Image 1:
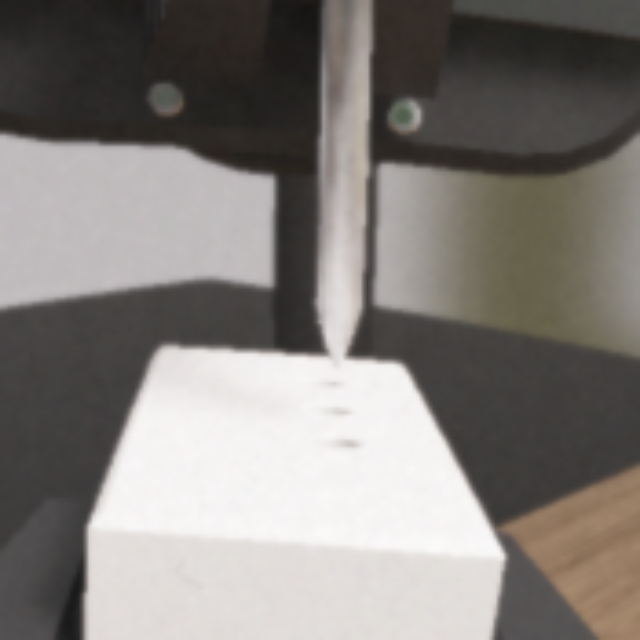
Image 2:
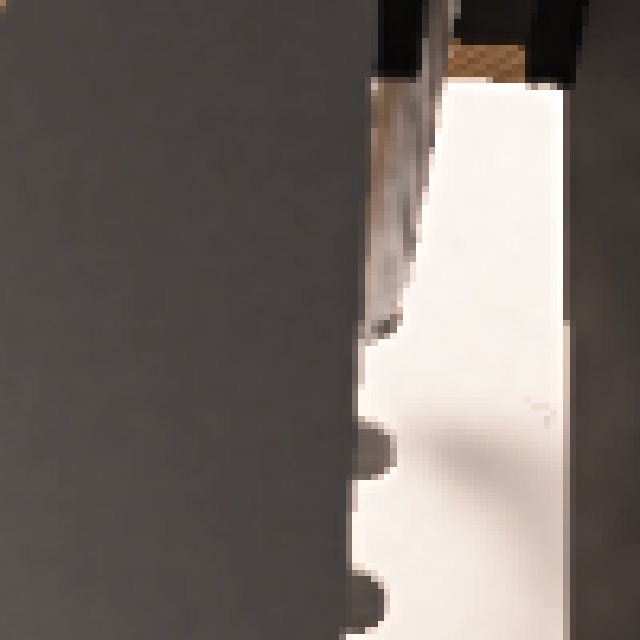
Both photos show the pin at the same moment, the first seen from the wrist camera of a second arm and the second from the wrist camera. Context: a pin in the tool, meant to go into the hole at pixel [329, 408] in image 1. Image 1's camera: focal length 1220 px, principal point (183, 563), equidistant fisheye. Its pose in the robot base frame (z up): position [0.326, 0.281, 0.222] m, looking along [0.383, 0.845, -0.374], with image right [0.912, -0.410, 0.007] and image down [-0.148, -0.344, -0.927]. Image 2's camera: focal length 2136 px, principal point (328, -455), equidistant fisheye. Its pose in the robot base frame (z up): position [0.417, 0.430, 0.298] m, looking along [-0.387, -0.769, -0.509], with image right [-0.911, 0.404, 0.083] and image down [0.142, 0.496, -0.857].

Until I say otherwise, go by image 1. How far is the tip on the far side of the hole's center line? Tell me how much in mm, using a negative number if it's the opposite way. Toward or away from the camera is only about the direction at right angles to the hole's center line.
-4.3
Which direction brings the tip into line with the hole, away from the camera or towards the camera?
away
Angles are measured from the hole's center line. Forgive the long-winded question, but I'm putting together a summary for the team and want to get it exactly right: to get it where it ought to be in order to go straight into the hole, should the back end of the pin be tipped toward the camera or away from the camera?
Away
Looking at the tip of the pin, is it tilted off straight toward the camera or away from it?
Away
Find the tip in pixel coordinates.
(336, 367)
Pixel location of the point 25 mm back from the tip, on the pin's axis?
(346, 65)
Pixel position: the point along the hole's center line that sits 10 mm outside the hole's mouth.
(339, 294)
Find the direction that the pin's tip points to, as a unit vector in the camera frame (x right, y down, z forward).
[0.02, 0.84, 0.55]
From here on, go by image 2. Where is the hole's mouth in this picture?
(361, 449)
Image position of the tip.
(368, 343)
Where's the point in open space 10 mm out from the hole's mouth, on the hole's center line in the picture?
(369, 345)
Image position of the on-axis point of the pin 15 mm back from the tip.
(402, 133)
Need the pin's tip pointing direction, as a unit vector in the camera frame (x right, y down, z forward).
[-0.11, 0.94, 0.33]
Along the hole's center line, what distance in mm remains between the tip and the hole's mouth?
4.6 mm
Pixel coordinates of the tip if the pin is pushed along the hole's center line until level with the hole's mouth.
(365, 390)
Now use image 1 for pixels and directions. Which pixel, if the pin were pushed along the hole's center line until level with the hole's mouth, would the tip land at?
(331, 421)
